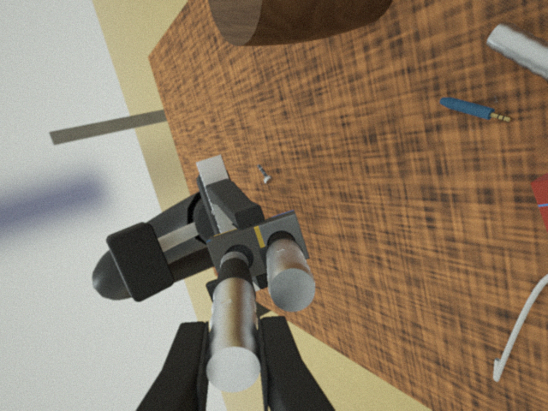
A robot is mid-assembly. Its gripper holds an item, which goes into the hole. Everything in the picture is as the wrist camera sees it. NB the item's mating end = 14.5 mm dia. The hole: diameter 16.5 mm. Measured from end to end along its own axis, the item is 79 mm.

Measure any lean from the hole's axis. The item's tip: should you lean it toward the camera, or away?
away
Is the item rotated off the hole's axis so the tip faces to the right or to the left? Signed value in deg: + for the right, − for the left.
-6
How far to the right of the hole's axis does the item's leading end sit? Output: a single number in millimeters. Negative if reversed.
-1.7
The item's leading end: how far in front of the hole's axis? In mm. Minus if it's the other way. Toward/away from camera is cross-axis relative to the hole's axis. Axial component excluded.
+0.6
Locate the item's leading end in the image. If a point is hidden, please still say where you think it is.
x=234, y=263
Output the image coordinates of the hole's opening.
x=238, y=258
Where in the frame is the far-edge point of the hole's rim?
x=235, y=272
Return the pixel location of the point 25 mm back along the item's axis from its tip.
x=234, y=286
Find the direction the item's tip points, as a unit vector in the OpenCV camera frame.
[-0.10, -0.25, 0.96]
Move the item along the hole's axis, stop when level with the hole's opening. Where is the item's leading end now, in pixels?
x=236, y=257
